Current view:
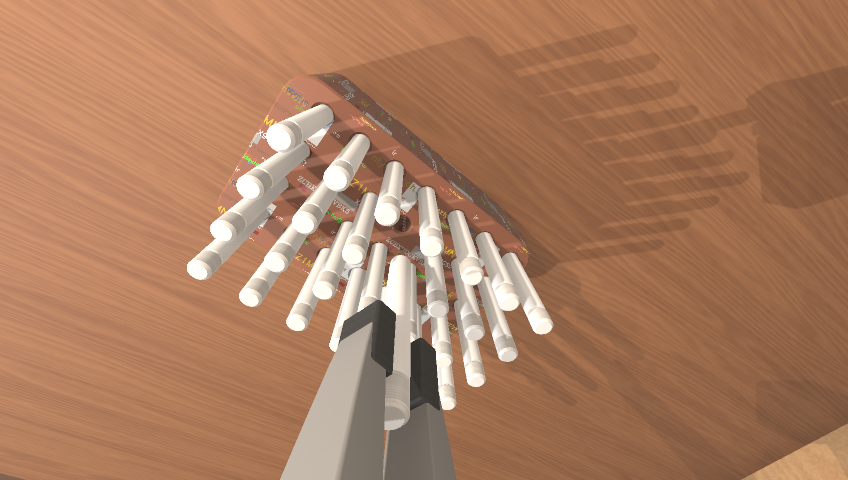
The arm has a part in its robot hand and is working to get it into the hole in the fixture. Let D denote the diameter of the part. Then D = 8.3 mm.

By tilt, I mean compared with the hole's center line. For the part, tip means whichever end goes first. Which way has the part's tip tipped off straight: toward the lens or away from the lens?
Away from the lens, by 6.8°.
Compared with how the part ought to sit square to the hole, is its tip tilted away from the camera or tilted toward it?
Away from the camera
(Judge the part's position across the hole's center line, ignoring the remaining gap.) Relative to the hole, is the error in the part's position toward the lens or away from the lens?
Away from the lens
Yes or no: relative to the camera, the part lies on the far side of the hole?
Yes
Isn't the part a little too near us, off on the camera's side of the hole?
No
